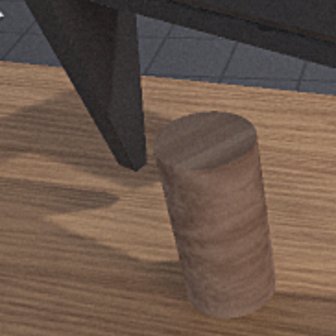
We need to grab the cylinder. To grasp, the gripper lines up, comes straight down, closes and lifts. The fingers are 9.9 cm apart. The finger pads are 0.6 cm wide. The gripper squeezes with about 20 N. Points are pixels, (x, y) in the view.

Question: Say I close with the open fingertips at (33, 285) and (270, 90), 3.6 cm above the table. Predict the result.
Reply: It slips out as the fingers close.
